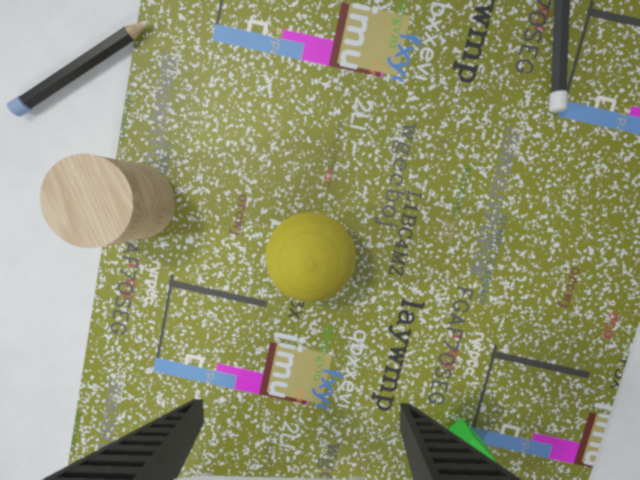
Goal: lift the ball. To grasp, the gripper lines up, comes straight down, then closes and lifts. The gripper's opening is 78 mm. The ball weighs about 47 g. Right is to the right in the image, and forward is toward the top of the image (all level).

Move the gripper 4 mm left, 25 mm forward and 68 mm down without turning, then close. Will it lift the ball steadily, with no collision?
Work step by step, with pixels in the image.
Open fingertips: (235, 304) and (371, 306)
Their height above the table: 37 mm
Way in: clear.
The fingers overlap it by 5 mm from their tips.
They only catch its edge, so the first finger pushes it aside.
Answer: No

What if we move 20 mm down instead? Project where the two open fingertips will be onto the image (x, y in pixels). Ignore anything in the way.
(218, 386) and (391, 390)

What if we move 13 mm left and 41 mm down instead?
(204, 365) and (357, 368)

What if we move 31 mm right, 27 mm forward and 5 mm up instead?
(278, 350) and (487, 354)
